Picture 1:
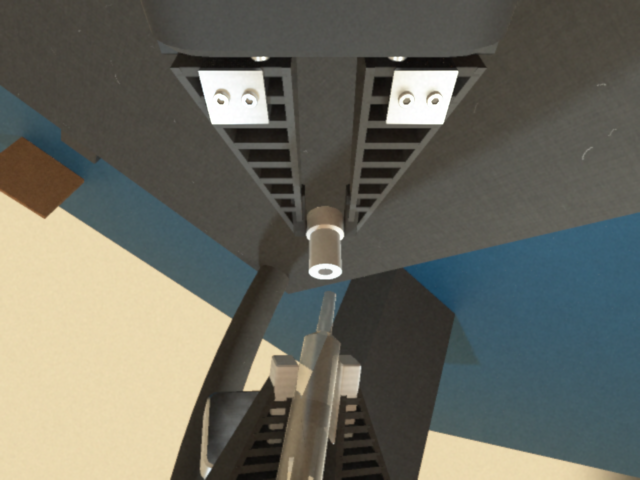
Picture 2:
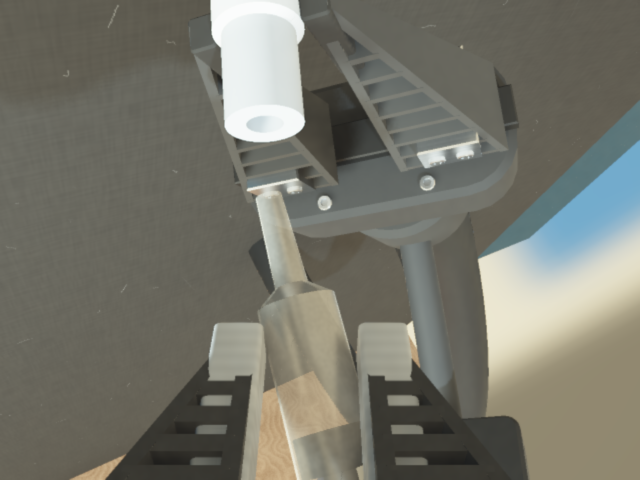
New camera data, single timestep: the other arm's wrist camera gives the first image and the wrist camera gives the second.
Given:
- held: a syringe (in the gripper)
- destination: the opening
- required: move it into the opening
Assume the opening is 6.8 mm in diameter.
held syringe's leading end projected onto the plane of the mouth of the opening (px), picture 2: x=264, y=135
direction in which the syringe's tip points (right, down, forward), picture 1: [0.16, -0.80, 0.58]
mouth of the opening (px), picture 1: x=325, y=271
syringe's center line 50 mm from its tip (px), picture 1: x=307, y=431
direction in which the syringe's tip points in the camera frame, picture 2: [-0.26, -0.93, 0.26]
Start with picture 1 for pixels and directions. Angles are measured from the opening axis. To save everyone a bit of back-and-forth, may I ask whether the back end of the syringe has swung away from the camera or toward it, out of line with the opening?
Toward
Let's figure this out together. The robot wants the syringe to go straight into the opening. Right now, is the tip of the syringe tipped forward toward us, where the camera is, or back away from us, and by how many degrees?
Back away from us, 4 degrees.
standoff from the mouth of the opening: 12.0 mm
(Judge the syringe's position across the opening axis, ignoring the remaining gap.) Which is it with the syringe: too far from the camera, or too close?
Too close to the camera, 4.0 mm.
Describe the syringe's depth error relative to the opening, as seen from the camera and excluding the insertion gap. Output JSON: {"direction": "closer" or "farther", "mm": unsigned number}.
{"direction": "closer", "mm": 4.0}
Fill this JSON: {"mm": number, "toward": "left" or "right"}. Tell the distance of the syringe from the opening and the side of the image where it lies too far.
{"mm": 2.0, "toward": "right"}
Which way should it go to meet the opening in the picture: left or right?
Left
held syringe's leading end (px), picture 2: x=268, y=196
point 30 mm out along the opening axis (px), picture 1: x=325, y=341
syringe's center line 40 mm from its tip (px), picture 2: x=326, y=420
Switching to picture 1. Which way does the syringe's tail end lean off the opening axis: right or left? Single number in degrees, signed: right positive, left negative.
-9
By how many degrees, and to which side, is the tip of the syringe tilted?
9° to the right
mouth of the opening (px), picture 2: x=264, y=124
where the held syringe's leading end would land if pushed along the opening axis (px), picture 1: x=329, y=267
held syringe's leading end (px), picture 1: x=330, y=293
